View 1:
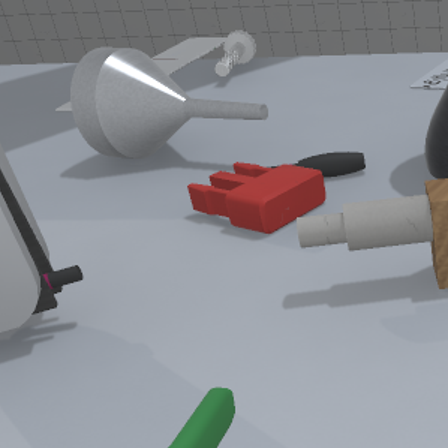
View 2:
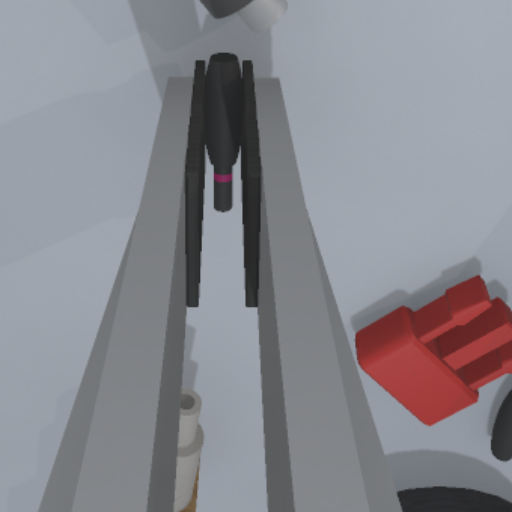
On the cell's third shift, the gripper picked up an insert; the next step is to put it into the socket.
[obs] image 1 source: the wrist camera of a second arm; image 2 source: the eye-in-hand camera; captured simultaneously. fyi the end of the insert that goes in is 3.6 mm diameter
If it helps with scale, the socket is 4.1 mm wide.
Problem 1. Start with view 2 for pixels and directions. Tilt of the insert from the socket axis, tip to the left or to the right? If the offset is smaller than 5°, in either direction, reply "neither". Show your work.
Tip at (222, 207)
30 mm back along its center line: (223, 61)
If it were straight, that would be at (248, 72)
The difference has a component of 26.5 px to the left
At about 5.66 px/mm, that's 26.5 / 5.66 = 4.7 mm
Its tail end leans asin(4.7 / 30) = 9° that way, so its tip points to the right
Answer: Right
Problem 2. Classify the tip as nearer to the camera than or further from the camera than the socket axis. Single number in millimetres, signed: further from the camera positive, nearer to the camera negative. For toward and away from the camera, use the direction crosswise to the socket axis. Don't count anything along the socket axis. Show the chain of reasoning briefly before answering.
View 2: tip at (222, 207), socket at (185, 401)
View 1: tip at (79, 272), socket at (299, 232)
Let g be the gap along the axis, d the offset away from view 2's camera, and s the offset to the right in view 2
s ≈ 0.1 mm
In view 2 it looks 35.2 mm out along the axis: 0.64 g + 0.77 d = 35.2
In view 1 it looks 50.2 mm out along the axis: 1.0 g - 0.04 d - 0.08 s = 50.2
Solving: g = 50.4 mm, d = 3.9 mm
Answer: 3.9
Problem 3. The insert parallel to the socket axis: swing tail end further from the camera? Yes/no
No
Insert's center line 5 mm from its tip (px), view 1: (57, 278)
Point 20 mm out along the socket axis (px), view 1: (211, 242)
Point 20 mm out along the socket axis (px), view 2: (198, 335)
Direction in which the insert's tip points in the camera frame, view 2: [-0.01, 0.93, 0.37]
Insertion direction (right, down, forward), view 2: [-0.15, 0.87, 0.47]
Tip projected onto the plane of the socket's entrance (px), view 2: (188, 387)
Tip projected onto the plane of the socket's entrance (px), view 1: (301, 246)
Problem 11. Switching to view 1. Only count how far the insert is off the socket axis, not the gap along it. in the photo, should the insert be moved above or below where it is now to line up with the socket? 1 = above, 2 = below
1
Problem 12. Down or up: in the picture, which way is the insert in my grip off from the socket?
down
